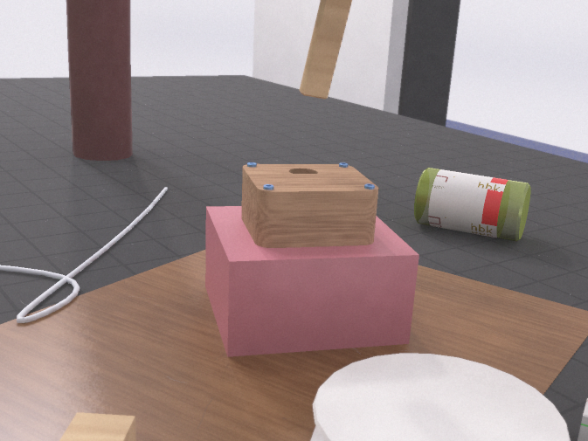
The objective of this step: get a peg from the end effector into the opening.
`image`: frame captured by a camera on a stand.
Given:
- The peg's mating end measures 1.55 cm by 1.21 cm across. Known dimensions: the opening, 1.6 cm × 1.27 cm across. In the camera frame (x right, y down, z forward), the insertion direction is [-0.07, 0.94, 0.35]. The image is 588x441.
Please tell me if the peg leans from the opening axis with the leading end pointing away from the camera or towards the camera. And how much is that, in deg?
8° away
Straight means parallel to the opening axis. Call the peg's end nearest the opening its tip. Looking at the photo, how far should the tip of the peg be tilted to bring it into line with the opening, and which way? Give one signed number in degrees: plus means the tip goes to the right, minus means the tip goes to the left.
10°
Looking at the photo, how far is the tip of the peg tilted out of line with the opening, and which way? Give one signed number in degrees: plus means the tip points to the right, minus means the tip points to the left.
-10°
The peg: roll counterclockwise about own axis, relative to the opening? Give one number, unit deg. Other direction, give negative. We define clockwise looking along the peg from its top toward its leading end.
0
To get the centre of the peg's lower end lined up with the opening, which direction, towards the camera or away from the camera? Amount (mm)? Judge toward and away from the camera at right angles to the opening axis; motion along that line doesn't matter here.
Hard to tell from this view: somewhere between 7.0 mm towards and 3.0 mm away. A closer look or another angle would help.
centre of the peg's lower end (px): x=313, y=95
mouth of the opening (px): x=303, y=171
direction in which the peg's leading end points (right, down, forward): [-0.25, 0.86, 0.45]
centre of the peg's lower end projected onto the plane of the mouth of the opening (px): x=308, y=172
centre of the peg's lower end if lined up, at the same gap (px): x=307, y=94
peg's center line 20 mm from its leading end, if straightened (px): x=315, y=56
